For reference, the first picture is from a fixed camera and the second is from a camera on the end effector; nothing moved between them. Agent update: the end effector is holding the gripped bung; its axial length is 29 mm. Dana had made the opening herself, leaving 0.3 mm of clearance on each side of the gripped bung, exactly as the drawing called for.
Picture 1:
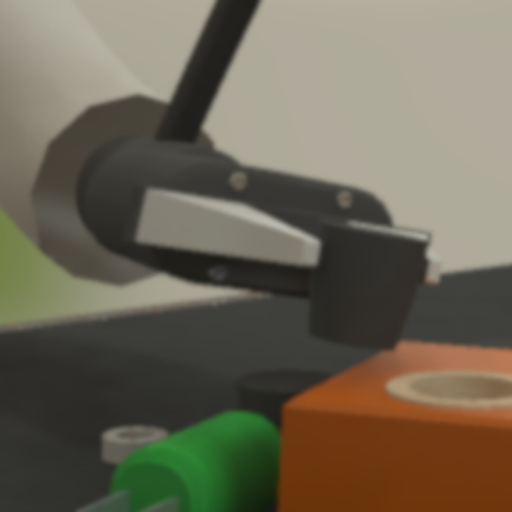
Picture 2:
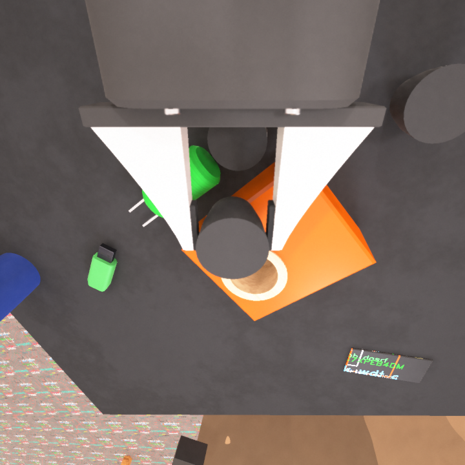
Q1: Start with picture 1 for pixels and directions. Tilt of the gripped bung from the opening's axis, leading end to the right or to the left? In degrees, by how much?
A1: left, 9°

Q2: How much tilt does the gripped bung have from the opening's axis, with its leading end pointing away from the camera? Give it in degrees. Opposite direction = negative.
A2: -4

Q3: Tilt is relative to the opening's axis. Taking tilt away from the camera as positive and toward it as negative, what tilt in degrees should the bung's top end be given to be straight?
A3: -4°

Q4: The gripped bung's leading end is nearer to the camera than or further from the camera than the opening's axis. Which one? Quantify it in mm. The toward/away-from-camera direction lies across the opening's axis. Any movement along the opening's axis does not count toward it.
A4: further, 27 mm

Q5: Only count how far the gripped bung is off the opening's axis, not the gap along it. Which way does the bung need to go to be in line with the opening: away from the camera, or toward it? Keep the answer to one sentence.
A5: It needs to go toward the camera.

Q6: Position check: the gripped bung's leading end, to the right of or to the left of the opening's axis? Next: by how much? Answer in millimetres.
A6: left, 29 mm
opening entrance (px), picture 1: (466, 387)
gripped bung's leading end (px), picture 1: (352, 341)
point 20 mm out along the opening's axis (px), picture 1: (470, 303)
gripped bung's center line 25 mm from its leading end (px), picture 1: (371, 244)
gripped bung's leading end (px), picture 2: (232, 217)
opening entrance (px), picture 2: (253, 275)
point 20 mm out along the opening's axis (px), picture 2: (248, 299)
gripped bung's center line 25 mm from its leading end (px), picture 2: (232, 245)
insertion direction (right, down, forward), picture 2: [0.17, -0.48, 0.86]
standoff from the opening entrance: 5 mm
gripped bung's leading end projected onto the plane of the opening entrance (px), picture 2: (234, 213)
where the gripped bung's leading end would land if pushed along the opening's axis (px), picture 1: (351, 362)

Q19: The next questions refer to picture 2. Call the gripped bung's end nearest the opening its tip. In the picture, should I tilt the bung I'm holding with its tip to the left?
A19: No

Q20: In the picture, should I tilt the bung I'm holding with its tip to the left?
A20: No

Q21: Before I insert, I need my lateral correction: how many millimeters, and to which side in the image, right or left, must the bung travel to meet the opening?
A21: 18 mm, right

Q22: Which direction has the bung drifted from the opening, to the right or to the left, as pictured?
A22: It has drifted to the left.
